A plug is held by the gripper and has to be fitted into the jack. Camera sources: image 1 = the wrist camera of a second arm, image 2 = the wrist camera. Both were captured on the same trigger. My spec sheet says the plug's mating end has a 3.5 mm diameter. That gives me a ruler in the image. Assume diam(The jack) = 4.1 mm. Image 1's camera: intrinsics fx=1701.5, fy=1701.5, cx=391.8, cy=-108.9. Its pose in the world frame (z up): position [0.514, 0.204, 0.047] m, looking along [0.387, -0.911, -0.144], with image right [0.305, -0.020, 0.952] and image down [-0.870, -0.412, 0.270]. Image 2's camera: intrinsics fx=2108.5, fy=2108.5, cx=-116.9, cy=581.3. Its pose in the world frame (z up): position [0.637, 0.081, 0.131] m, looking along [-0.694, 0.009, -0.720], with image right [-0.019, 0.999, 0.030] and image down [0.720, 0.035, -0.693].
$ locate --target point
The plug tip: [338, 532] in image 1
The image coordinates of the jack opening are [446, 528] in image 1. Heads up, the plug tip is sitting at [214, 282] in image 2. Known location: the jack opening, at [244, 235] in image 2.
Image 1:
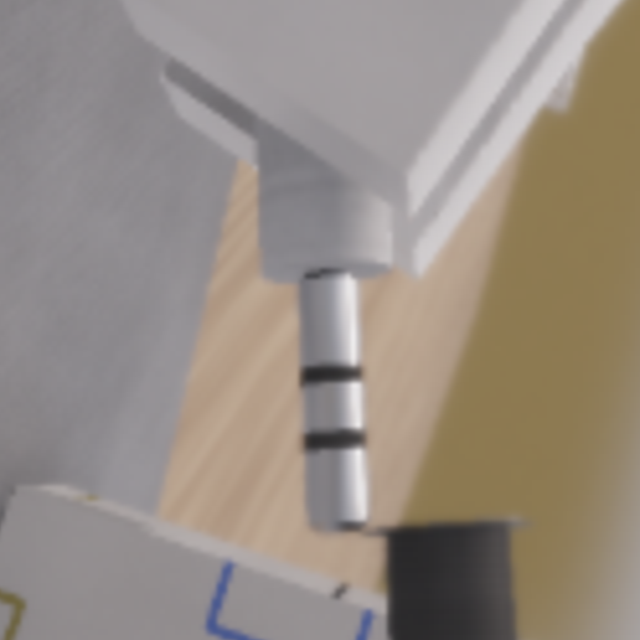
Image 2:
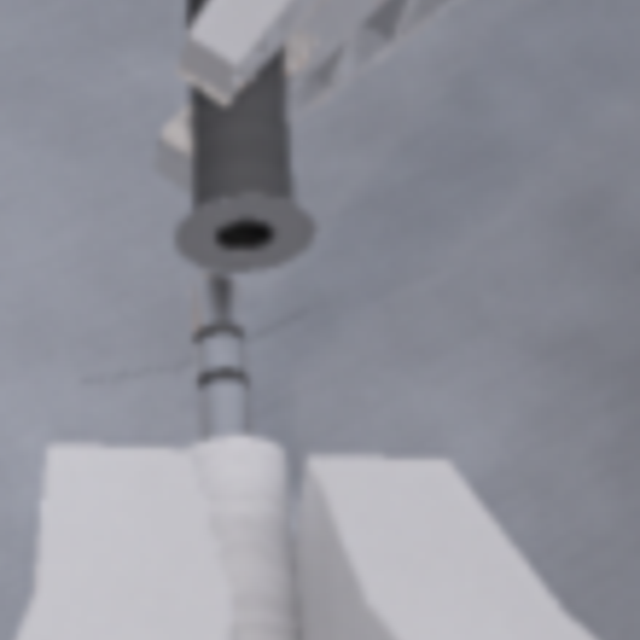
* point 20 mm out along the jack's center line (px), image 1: [423, 165]
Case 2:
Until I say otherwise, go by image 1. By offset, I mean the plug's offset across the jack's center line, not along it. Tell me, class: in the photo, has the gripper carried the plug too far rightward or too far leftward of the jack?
It has carried it too far leftward.
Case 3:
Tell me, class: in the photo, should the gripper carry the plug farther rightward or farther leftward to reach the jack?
It should carry it farther rightward.
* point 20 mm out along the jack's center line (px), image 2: [256, 503]
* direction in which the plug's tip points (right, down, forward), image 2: [-0.01, -0.92, 0.39]
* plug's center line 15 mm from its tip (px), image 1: [325, 255]
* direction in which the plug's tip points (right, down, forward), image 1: [0.06, 0.92, -0.38]
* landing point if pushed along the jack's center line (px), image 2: [214, 279]
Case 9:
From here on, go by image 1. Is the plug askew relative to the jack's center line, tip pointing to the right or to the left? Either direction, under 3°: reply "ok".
ok
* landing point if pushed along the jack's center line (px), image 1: [338, 536]
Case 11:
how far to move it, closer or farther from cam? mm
closer, 1 mm
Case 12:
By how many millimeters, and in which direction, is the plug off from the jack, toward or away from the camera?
1 mm away from the camera
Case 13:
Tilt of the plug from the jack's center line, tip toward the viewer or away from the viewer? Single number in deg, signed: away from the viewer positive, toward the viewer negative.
2
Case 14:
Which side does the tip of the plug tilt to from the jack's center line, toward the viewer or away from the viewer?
away
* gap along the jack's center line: 0 mm
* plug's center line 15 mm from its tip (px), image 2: [229, 476]
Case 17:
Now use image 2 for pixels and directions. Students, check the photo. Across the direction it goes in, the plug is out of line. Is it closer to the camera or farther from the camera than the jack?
Farther
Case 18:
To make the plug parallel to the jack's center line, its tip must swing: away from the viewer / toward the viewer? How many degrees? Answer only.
1° away
